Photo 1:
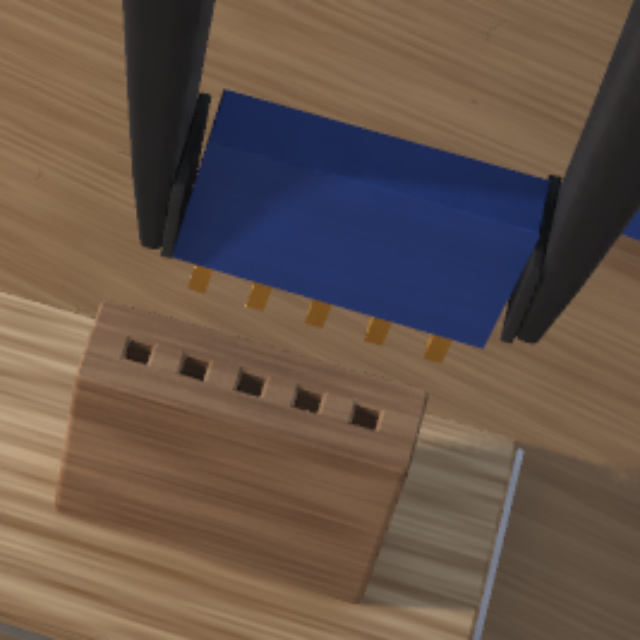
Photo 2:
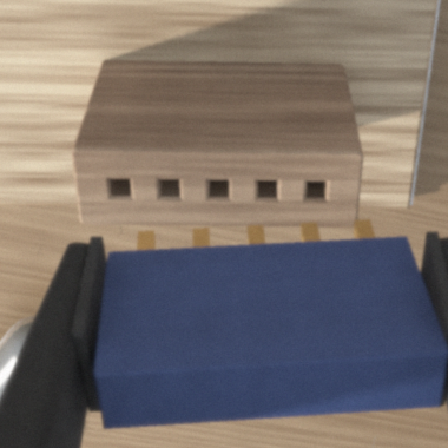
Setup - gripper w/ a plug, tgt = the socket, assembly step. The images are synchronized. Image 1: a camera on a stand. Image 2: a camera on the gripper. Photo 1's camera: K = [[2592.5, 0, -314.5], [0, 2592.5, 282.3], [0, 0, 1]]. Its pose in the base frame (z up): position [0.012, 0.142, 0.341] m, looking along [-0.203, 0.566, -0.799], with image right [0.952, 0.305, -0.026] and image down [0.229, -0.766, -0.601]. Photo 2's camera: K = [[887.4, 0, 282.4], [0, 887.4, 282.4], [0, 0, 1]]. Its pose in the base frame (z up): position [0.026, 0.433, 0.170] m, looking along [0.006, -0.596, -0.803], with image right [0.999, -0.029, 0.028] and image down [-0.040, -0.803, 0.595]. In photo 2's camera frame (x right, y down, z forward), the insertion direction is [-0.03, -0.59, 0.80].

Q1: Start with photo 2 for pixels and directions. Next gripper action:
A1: Tilt the plug's rear end 3.6 degrees to the left, pivoting on its leading end. Move the plug 6 mm to the left and 2 mm away from the viewer. Then slide it straight in.
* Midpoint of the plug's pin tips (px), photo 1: (315, 319)
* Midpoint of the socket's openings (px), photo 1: (251, 382)
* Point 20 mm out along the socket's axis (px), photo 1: (274, 296)
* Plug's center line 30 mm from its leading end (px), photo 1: (370, 181)
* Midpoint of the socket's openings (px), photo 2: (218, 190)
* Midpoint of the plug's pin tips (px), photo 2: (255, 232)
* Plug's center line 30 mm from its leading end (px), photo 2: (271, 367)
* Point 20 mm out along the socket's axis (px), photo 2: (214, 260)
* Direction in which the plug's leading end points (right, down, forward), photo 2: [-0.09, -0.60, 0.80]
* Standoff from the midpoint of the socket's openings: 15 mm
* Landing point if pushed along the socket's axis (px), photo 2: (254, 180)
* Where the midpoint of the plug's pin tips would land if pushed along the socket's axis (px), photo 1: (296, 384)
